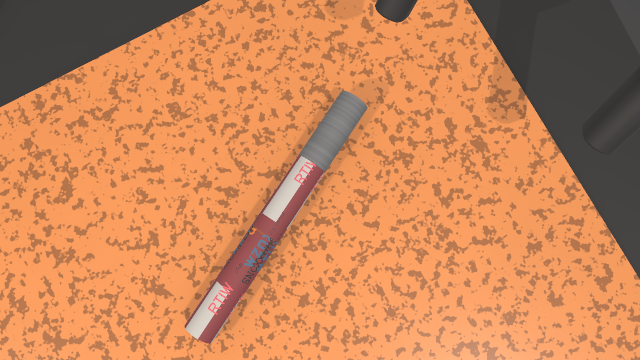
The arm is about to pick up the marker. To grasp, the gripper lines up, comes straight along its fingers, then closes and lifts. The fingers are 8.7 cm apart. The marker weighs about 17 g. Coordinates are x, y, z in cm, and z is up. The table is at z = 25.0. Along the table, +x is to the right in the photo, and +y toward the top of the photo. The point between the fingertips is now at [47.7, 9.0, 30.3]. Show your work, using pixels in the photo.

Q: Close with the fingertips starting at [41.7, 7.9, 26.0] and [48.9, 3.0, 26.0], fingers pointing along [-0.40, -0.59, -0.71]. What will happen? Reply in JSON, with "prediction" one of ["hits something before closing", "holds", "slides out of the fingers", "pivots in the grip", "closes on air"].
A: Open fingertips: [345, 125] and [491, 221]
Their height above the table: 1.0 cm
Way in: a finger hits the marker at [354, 96].
Answer: {"prediction": "hits something before closing"}
